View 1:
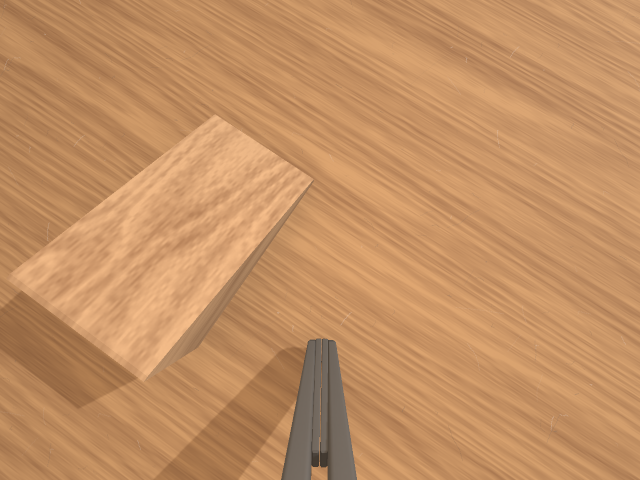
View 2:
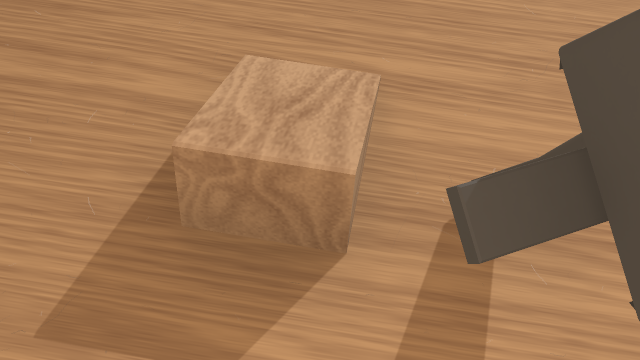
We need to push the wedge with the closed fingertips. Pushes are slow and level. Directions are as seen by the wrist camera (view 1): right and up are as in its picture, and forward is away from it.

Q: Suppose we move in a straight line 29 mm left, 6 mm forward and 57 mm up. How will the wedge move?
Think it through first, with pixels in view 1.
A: The push goes from (321, 346) to (256, 213).
In view 1, it goes mostly up.
The center of mass is at (176, 249). Projected to the push's height, it's at (185, 250).
The push's line passes right of the center of mass.
Pushing up, right of the center of mass, turns it counterclockwise.
Answer: It slides, and turns counterclockwise by about 20° (seen from above).
